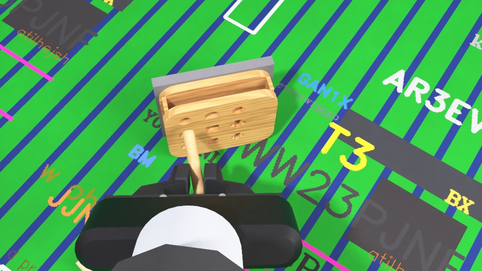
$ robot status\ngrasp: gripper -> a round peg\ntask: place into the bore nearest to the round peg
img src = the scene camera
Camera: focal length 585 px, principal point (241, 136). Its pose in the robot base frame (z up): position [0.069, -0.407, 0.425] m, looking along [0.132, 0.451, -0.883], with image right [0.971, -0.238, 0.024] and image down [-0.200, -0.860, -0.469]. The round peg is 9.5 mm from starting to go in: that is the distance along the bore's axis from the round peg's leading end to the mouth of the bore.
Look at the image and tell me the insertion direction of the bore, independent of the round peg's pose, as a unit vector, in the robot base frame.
[0.00, 1.00, 0.00]
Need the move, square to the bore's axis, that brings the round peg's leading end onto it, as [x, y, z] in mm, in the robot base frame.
[-0.6, 0.0, 0.1]
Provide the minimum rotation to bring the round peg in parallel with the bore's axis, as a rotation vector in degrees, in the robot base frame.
[-3, 0, 2]
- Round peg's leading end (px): (188, 132)
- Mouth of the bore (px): (184, 121)
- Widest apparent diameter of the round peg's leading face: 12 px
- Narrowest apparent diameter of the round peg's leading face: 5 px
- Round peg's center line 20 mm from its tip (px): (193, 158)
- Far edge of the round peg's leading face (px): (188, 135)
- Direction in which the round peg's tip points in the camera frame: [-0.21, -0.89, 0.41]
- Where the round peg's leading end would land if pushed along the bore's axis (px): (185, 121)
